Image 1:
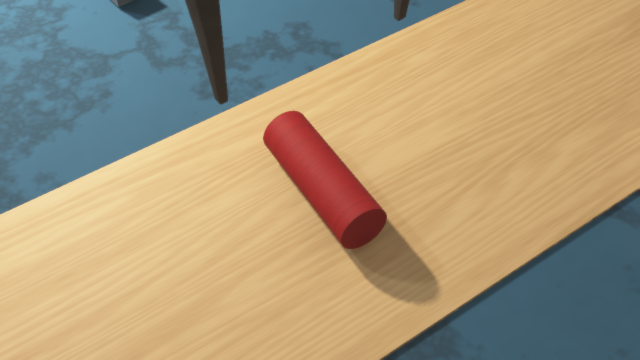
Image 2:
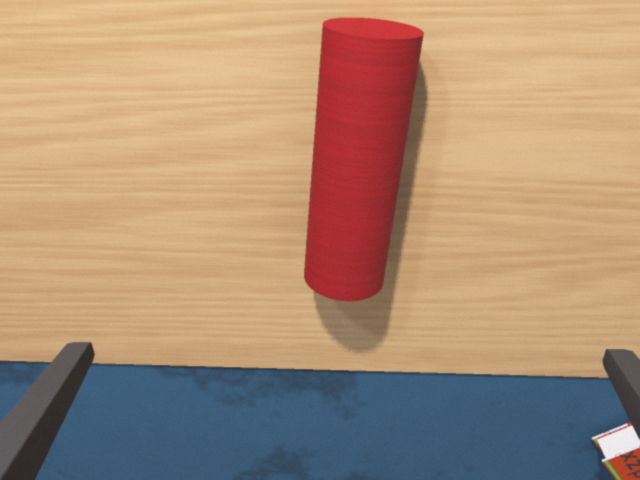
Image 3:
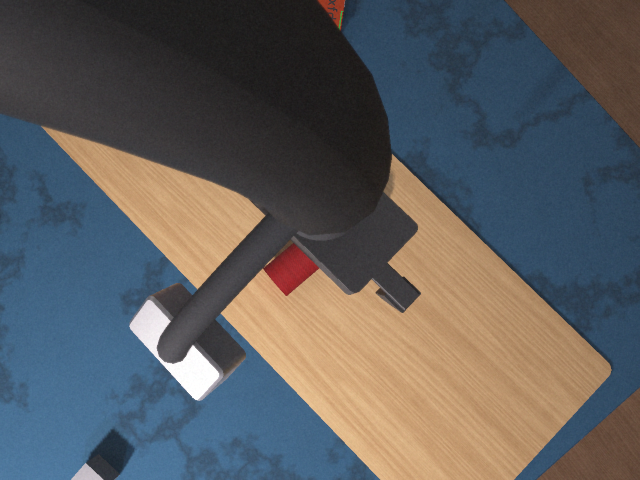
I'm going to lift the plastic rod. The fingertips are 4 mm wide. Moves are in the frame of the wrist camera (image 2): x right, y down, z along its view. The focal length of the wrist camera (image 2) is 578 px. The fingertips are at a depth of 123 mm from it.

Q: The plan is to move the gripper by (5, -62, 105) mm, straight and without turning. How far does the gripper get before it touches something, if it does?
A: About 113 mm

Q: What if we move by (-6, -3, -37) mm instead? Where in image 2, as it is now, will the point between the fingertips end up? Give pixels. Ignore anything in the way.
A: (313, 380)

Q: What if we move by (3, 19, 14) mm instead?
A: (351, 418)

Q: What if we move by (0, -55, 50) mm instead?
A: (337, 134)

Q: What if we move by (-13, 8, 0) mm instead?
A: (283, 387)
